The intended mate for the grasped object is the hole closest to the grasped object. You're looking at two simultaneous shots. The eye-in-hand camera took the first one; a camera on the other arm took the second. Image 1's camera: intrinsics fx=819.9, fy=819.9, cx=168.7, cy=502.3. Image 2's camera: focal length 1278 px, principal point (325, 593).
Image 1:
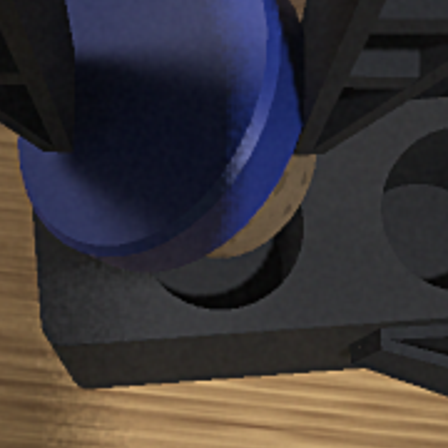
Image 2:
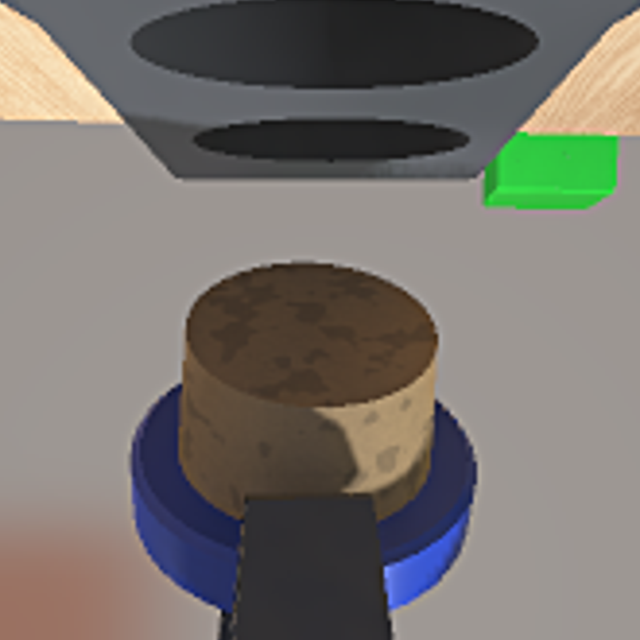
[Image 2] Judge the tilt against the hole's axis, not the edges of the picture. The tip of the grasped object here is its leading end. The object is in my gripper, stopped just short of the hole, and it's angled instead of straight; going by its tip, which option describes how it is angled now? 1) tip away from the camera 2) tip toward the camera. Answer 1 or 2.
2
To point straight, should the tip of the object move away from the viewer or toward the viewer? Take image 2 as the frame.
away
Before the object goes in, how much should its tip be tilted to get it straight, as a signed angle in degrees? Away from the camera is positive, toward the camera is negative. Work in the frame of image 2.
+35°
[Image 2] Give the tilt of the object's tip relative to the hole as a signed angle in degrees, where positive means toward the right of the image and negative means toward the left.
+3°
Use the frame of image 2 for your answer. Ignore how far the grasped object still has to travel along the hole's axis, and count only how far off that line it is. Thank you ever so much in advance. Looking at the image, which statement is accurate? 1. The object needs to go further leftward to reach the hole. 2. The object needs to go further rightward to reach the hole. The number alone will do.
2
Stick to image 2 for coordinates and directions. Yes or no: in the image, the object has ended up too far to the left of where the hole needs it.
Yes
